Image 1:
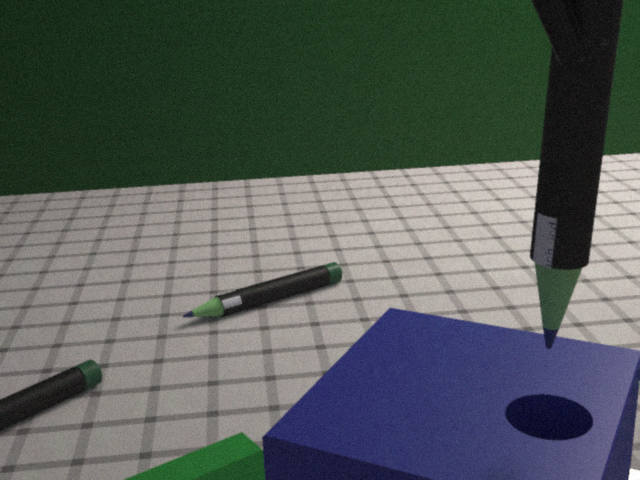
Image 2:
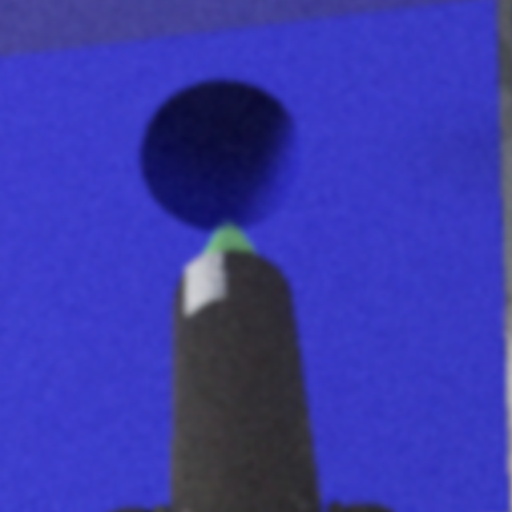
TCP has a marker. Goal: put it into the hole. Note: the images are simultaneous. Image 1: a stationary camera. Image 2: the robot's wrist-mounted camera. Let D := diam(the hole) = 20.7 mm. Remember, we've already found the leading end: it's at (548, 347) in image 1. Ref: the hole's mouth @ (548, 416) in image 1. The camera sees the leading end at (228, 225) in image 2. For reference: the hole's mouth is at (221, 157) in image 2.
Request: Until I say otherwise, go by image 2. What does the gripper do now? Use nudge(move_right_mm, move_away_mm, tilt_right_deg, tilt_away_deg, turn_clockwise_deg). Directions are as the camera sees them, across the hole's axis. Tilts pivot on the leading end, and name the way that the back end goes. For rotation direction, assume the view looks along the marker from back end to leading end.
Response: nudge(0.1, -1.1, 1, 3, 0)
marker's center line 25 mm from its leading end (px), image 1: (560, 248)
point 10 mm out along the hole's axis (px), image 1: (550, 379)
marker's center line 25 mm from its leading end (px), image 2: (234, 315)
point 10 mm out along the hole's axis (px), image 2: (225, 188)
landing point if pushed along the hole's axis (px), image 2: (221, 165)
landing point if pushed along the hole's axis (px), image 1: (544, 415)
